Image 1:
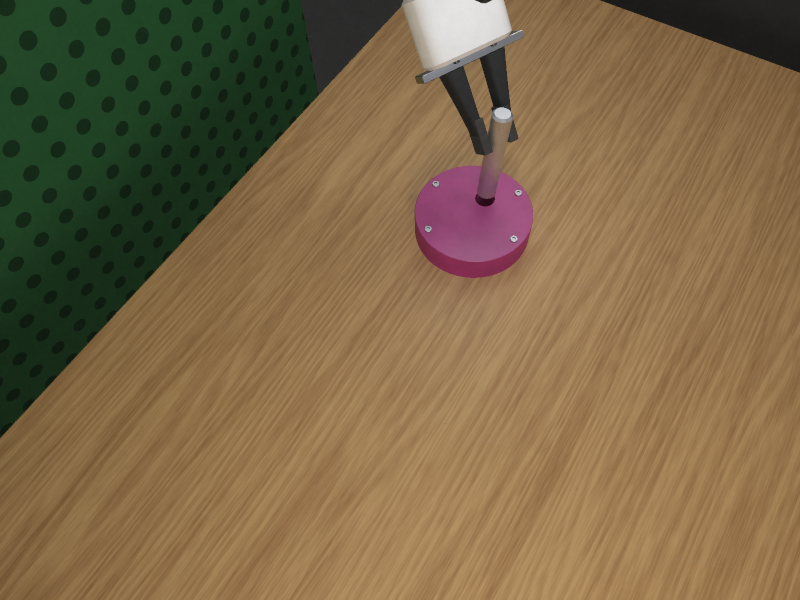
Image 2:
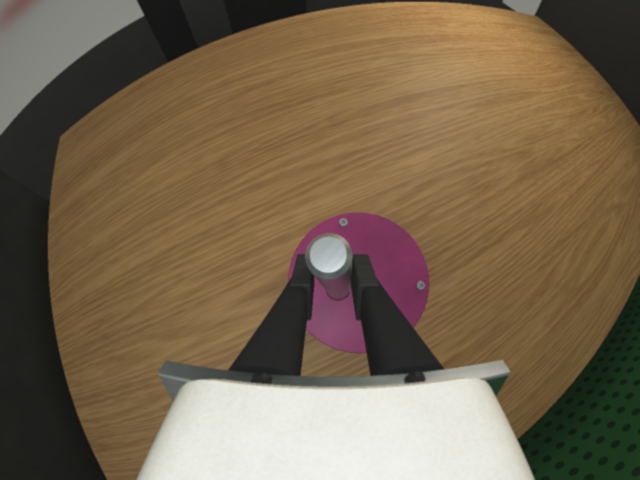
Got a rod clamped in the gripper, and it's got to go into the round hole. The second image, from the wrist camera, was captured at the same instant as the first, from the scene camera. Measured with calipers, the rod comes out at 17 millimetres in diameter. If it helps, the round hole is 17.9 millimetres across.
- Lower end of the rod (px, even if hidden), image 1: [485, 193]
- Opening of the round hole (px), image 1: [485, 198]
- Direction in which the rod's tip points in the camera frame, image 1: [-0.04, 0.52, 0.85]
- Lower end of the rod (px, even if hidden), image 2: [338, 286]
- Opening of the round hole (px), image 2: [337, 288]
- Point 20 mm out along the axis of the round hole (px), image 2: [339, 284]
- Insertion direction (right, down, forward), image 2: [0.04, 0.29, 0.96]
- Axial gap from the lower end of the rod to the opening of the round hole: 8.3 mm
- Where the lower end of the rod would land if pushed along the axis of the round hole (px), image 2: [337, 288]
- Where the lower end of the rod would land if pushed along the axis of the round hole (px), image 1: [485, 198]
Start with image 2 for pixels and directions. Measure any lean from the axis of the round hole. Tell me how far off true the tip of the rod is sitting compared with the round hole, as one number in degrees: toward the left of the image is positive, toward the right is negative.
-5°
